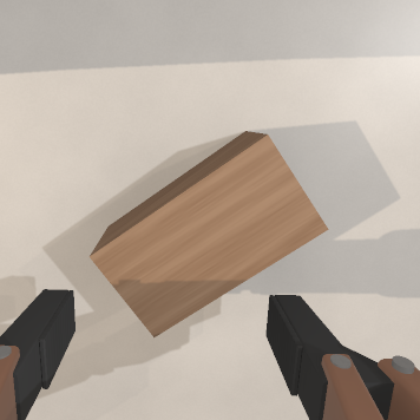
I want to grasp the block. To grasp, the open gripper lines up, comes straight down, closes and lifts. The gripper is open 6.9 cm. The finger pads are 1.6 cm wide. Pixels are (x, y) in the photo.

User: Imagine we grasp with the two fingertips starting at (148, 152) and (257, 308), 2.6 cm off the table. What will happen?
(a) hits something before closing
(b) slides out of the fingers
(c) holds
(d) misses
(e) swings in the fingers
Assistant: c
